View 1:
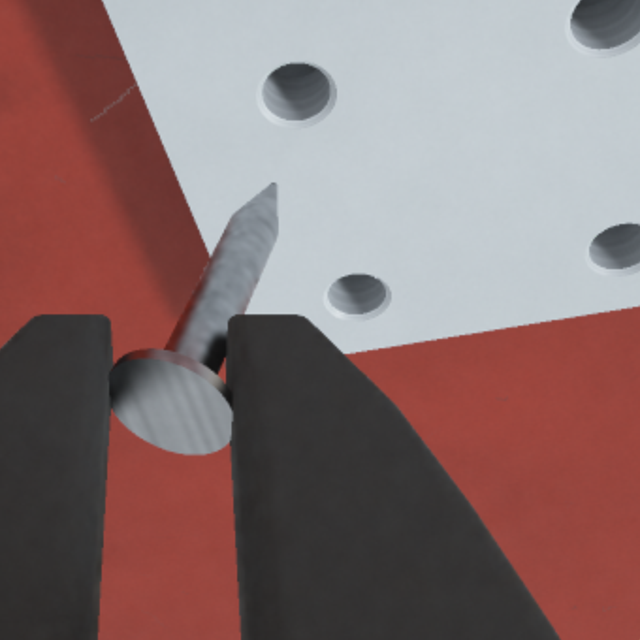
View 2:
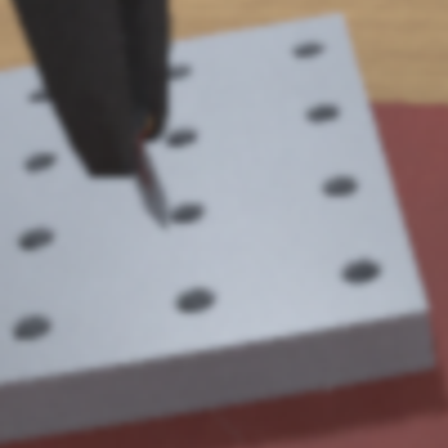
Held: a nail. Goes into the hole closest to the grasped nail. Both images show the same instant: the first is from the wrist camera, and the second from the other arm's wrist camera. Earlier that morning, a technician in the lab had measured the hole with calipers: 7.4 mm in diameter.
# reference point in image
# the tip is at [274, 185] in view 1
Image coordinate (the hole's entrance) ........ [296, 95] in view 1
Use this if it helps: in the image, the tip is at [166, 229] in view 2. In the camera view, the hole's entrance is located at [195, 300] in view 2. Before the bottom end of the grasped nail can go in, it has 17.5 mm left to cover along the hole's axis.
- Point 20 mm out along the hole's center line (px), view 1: [300, 216]
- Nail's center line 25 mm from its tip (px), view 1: [183, 377]
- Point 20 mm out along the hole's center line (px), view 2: [176, 210]
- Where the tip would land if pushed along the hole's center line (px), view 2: [184, 307]
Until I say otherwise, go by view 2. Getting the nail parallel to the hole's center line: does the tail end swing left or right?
Right
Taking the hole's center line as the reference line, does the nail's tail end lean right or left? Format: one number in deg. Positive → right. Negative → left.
-7
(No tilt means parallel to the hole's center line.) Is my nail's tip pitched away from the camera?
Yes.
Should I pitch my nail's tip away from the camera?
No.
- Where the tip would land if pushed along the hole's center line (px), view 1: [273, 82]
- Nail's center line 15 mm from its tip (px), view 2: [144, 173]
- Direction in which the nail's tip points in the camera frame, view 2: [0.17, 0.73, 0.67]
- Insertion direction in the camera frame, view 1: [0.08, -0.67, 0.74]
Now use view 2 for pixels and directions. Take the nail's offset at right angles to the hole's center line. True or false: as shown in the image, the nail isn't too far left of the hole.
False
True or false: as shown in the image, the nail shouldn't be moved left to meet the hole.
True
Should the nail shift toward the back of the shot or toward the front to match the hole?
Toward the back
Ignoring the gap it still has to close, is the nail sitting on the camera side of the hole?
Yes
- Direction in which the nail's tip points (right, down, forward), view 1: [0.35, -0.61, 0.71]
